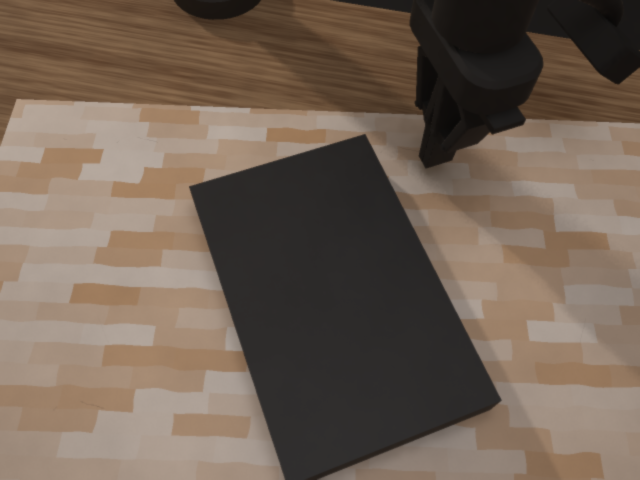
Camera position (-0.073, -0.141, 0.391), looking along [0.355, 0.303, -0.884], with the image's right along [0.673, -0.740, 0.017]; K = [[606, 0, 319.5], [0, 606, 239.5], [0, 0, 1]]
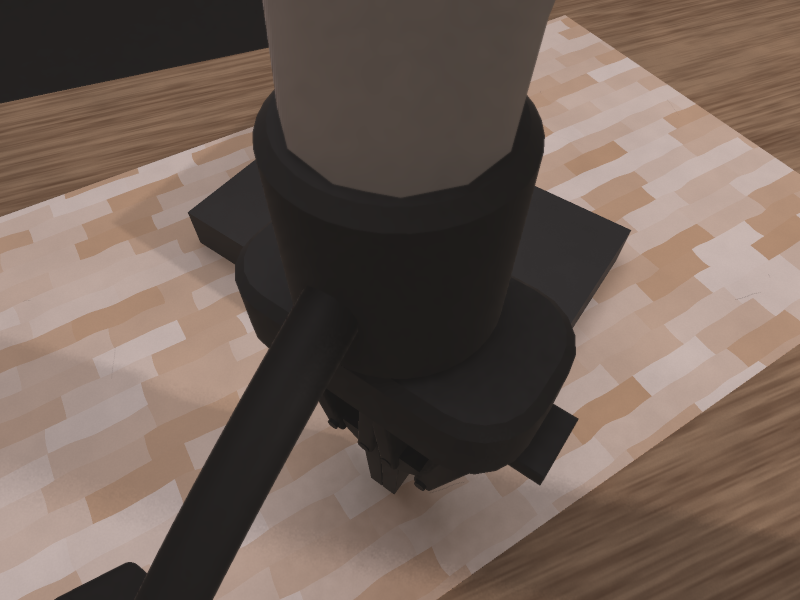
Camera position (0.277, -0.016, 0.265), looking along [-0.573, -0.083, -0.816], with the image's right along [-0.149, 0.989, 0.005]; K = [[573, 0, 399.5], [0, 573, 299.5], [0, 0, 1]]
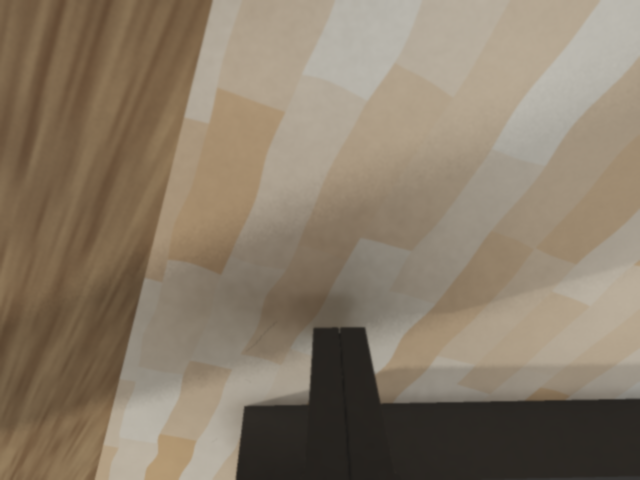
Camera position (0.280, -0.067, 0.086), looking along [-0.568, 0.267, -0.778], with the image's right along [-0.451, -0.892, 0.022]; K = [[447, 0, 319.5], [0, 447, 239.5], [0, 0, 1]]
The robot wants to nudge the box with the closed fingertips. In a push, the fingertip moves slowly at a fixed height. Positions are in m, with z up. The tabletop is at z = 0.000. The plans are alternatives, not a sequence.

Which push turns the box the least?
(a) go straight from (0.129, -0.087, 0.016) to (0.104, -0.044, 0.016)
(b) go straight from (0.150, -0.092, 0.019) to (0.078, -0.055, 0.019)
(b)
